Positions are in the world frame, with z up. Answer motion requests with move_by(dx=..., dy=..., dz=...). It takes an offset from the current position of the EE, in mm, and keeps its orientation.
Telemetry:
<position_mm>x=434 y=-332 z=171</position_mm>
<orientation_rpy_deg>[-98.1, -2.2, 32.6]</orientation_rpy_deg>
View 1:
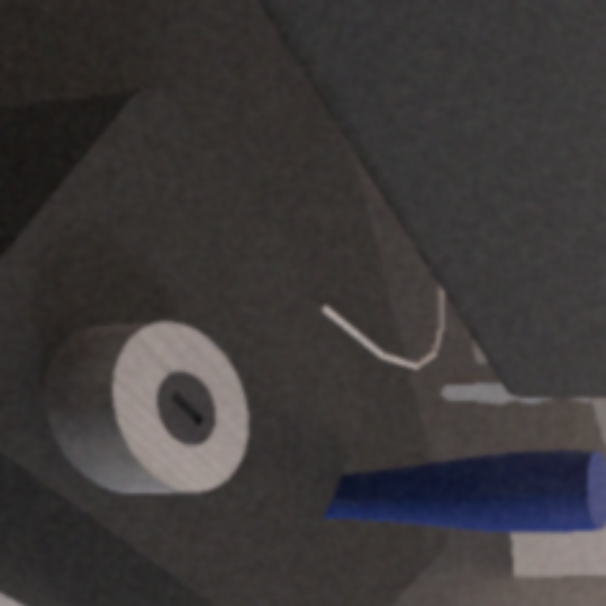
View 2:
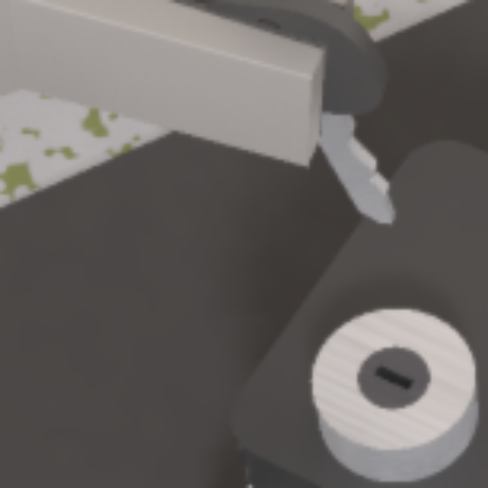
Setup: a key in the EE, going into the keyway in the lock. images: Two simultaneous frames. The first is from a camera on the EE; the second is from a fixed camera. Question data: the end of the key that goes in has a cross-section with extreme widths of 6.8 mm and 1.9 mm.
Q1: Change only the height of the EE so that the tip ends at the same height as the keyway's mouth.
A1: move_by(dx=0, dy=0, dz=-46)

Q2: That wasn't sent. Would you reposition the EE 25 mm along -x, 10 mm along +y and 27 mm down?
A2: move_by(dx=-25, dy=10, dz=-27)

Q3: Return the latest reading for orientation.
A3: [-98.1, -2.2, 32.6]
